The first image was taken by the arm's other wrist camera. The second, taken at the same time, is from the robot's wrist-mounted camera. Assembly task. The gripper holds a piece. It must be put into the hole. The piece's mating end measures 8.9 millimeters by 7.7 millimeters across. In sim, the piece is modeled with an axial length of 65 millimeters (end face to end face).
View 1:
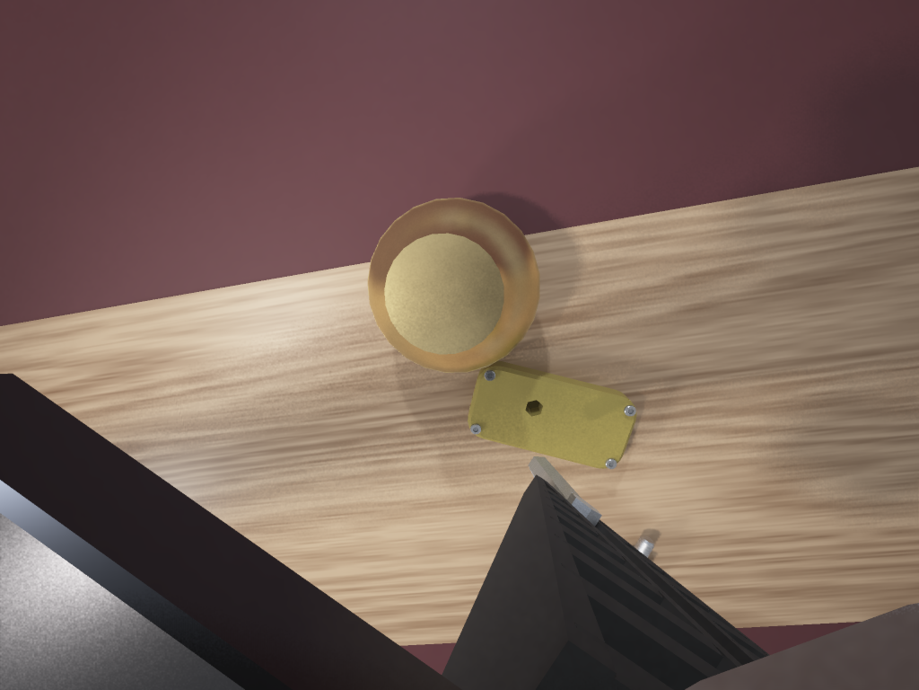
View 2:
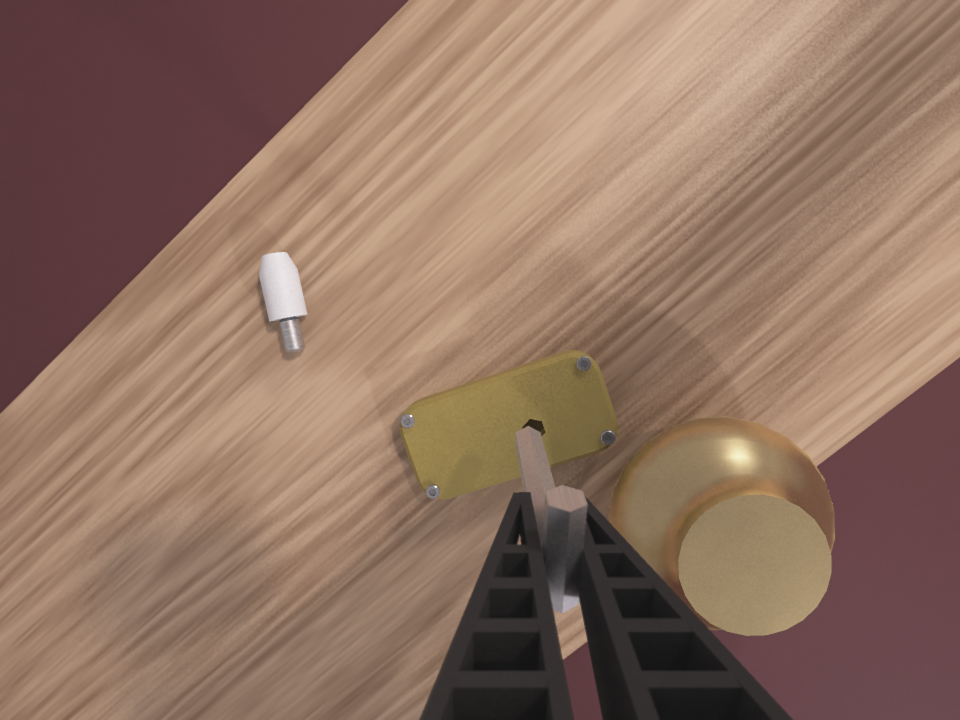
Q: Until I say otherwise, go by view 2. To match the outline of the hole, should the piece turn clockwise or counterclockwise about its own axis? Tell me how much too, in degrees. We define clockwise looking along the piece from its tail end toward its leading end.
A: 20° counterclockwise
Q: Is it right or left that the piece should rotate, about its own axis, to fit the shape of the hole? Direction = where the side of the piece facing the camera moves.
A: left
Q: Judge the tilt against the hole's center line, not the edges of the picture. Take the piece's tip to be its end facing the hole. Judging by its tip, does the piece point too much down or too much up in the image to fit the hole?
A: up
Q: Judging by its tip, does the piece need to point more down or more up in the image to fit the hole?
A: down
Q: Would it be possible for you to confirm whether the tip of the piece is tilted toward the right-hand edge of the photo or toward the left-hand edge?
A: It is tilted toward the left-hand edge.
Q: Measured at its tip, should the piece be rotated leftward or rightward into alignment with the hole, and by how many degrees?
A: Rightward, 7°
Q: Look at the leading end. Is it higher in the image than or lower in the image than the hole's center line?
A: higher
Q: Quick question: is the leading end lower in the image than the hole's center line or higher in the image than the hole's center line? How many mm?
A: 7.8 mm higher
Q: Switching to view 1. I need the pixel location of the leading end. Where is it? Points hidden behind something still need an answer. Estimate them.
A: (538, 465)
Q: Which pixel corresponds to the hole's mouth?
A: (534, 408)
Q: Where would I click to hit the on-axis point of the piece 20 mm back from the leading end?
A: (547, 478)
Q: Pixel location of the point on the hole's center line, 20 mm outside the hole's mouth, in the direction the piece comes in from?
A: (538, 424)
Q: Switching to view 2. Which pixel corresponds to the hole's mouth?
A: (533, 429)
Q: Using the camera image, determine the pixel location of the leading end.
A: (527, 437)
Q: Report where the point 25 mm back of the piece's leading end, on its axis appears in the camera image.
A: (538, 484)
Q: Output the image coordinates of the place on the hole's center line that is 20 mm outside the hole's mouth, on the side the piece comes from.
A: (534, 443)
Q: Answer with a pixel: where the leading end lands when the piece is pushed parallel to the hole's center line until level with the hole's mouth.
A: (527, 410)
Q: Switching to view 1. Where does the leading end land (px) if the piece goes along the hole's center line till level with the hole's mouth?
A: (529, 422)
